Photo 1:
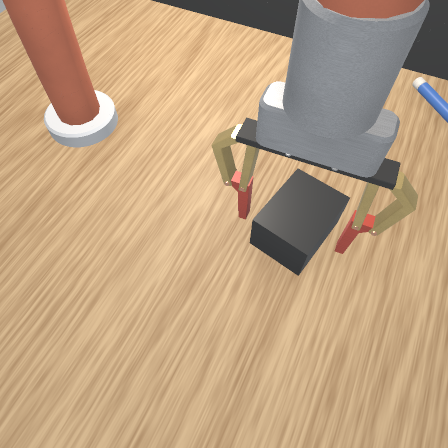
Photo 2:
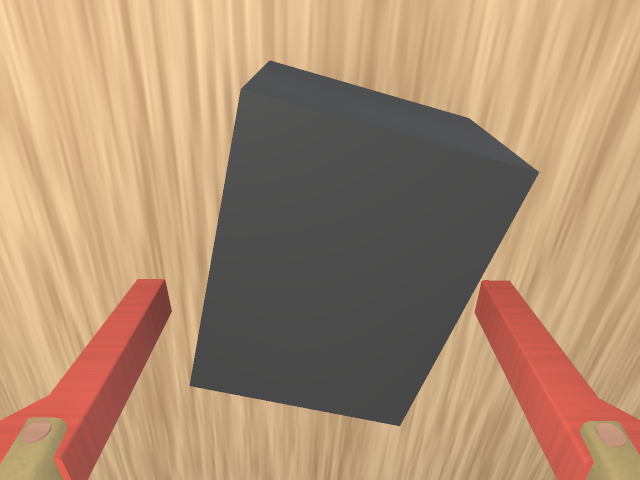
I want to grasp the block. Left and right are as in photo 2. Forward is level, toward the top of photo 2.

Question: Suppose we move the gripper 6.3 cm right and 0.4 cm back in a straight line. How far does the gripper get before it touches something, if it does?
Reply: About 1.2 cm
